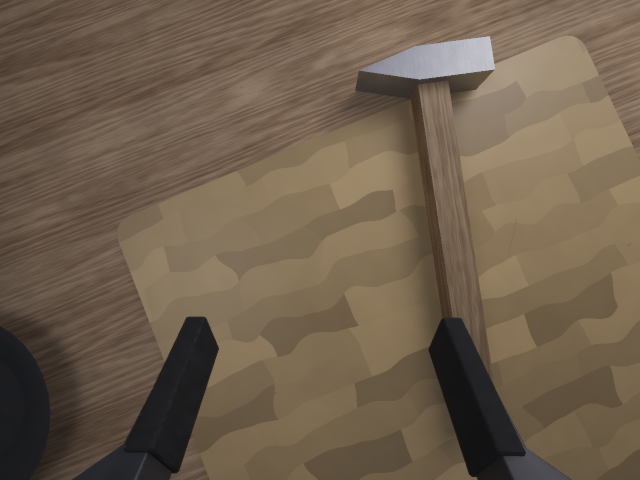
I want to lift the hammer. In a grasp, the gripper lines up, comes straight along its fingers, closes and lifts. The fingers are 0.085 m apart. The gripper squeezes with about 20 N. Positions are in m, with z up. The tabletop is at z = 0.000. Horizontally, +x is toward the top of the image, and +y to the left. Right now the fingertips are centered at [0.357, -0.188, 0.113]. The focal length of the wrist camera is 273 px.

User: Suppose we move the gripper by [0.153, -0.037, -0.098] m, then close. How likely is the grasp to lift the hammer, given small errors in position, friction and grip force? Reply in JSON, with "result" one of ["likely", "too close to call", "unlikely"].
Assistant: {"result": "unlikely"}

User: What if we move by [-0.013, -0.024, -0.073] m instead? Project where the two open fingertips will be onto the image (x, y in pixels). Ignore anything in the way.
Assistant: [294, 320] and [425, 320]

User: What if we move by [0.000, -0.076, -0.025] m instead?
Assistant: [393, 318] and [573, 318]

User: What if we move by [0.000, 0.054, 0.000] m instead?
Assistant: [74, 332] and [292, 333]

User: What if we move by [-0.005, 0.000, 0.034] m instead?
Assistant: [162, 391] and [486, 394]

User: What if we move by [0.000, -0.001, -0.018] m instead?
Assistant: [231, 321] and [419, 322]

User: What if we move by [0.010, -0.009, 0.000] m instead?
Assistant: [237, 308] and [457, 309]

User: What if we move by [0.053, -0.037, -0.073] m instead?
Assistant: [315, 218] and [444, 218]

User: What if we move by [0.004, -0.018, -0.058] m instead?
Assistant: [281, 298] and [424, 298]
